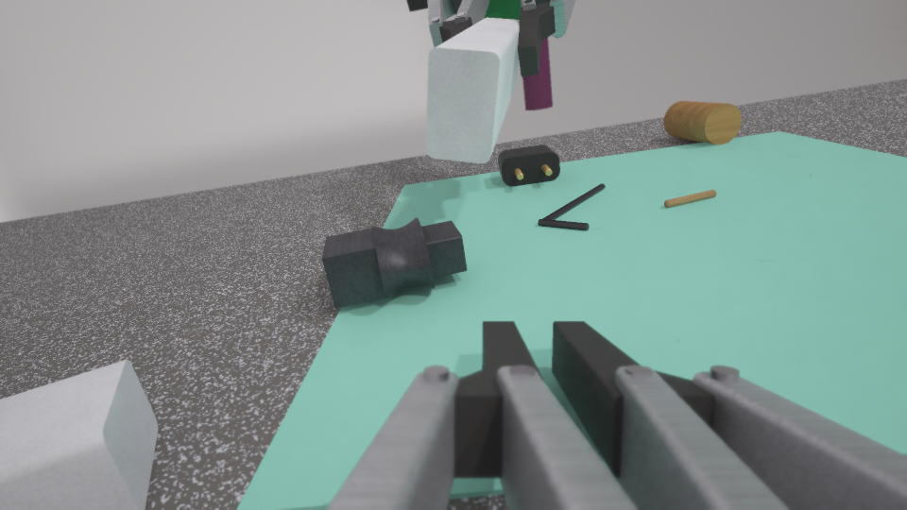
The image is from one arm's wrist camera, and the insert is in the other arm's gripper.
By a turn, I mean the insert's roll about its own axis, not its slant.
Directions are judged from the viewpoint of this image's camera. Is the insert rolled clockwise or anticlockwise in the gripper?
clockwise
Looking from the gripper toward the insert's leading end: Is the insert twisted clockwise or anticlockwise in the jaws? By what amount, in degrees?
anticlockwise, 13.0 degrees
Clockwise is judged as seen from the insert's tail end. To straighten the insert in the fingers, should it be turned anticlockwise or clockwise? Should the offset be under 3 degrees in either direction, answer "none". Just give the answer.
clockwise
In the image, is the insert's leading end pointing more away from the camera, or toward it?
toward
